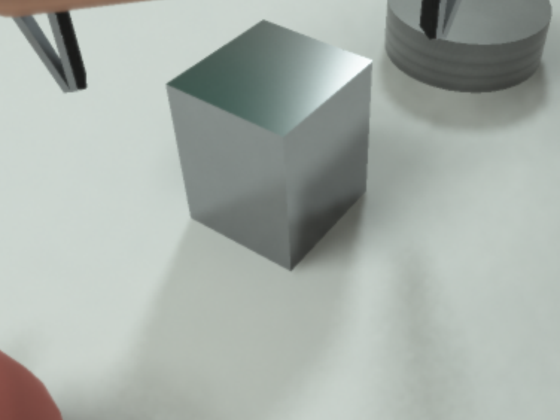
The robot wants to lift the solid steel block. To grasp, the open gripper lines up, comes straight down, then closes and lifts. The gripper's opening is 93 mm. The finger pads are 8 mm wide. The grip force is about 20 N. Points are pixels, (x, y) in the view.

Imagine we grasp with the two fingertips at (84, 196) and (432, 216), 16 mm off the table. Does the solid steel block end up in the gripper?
No.
